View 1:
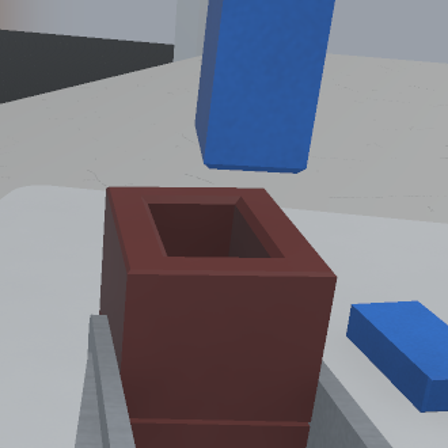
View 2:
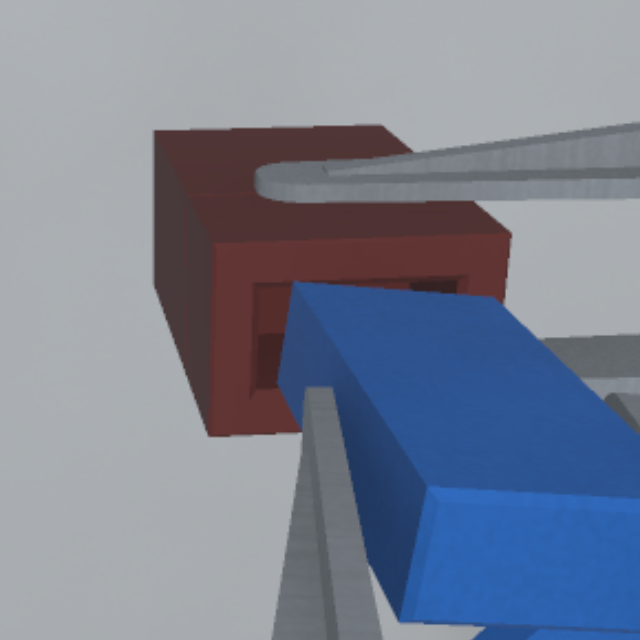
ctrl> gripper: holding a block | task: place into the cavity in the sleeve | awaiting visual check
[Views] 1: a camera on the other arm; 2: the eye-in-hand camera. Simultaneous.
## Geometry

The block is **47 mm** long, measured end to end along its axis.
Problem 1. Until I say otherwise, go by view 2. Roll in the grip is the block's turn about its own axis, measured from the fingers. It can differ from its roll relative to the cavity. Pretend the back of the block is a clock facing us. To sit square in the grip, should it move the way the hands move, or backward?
It should move backward, 6°.
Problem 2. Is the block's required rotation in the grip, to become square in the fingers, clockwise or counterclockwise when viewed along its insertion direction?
Counterclockwise
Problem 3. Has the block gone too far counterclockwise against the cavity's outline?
No
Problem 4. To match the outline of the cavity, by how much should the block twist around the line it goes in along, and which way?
Anticlockwise, 7°.
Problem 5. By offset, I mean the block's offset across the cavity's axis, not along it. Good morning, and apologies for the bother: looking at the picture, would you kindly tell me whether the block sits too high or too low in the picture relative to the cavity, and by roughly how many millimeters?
Too high, by 3.6 mm
